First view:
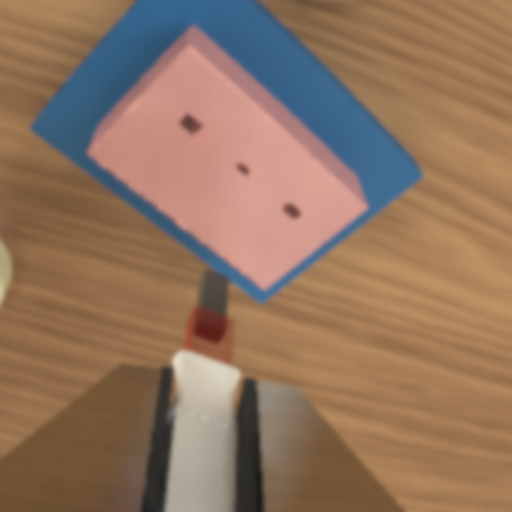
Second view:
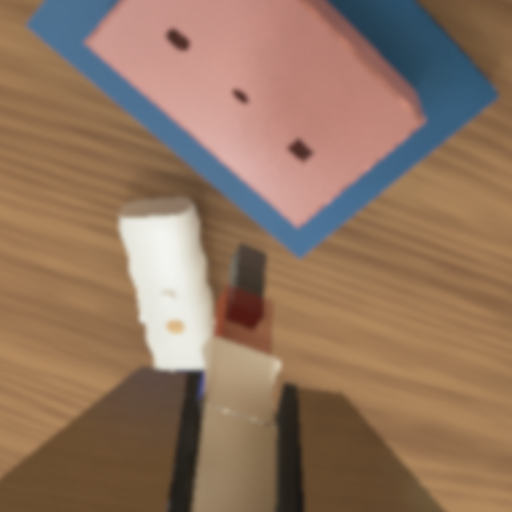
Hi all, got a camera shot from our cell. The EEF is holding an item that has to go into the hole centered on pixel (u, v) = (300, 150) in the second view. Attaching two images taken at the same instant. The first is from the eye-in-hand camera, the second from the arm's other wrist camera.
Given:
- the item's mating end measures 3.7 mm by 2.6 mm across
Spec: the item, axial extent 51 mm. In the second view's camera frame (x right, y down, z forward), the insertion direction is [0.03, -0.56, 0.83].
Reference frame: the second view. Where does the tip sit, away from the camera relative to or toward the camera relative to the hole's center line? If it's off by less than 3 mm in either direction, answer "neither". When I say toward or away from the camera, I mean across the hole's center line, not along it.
Toward
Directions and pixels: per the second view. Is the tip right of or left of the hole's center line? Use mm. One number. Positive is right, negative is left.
-6.1
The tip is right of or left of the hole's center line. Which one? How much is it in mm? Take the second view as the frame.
6.1 mm left
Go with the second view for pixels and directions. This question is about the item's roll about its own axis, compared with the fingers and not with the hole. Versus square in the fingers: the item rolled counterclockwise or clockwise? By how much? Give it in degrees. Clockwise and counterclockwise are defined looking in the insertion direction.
Can't tell exactly from this view: probably between 28° clockwise and 5° counterclockwise. A closer look or another angle would help.
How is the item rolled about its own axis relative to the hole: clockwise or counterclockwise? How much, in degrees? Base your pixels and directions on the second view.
Hard to tell from this view: probably between 5° clockwise and 28° counterclockwise. I'd look again from closer, or from another side.
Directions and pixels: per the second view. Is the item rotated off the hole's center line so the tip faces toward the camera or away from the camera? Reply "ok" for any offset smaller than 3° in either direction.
ok
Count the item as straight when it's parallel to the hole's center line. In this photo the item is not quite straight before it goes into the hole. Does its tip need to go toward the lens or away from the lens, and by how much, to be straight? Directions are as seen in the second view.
Away from the lens, 2°
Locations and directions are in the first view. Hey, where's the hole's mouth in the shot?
[190, 124]
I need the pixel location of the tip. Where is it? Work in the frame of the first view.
[214, 278]
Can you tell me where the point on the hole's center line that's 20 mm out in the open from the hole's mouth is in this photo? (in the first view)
[184, 170]
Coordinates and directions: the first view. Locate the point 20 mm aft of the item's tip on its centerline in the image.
[206, 372]
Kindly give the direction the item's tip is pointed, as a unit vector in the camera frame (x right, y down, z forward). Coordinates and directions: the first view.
[0.00, -0.59, 0.81]
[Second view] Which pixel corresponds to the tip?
[249, 254]
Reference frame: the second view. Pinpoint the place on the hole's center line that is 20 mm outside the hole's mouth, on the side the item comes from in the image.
[297, 203]
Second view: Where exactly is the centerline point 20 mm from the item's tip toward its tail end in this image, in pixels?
[240, 362]
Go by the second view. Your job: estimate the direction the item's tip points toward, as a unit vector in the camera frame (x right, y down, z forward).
[0.00, -0.59, 0.81]
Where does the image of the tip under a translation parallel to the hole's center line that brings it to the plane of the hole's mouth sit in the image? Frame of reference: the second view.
[269, 121]
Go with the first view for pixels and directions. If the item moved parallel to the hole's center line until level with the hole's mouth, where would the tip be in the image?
[218, 149]
